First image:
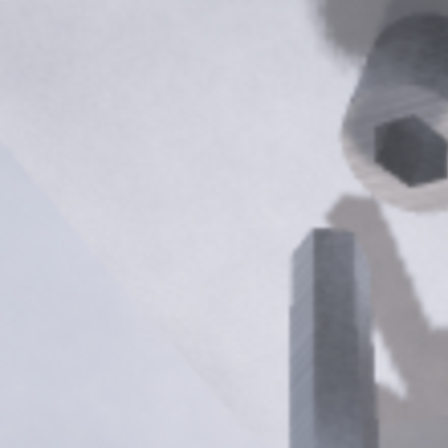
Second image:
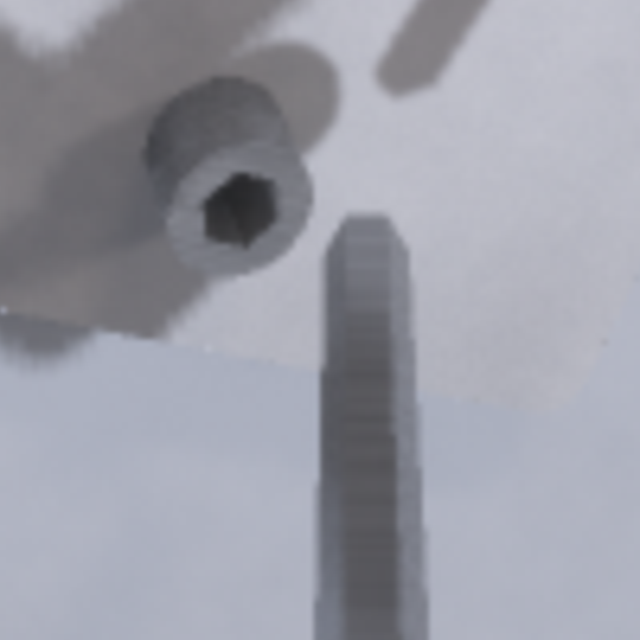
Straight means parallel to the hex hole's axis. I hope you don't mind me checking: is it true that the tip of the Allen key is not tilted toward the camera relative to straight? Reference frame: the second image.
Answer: Yes
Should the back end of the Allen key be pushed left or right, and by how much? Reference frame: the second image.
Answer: Right, 14.3°
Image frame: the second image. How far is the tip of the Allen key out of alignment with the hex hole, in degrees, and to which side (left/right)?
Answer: 14.3 degrees, right
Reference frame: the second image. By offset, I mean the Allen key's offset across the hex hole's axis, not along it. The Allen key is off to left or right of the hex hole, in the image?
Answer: Right
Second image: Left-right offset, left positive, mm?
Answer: -9 mm
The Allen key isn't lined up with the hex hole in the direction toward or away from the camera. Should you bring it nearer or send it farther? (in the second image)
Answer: Nearer
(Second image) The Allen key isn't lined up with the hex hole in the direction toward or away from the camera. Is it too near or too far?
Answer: Too far
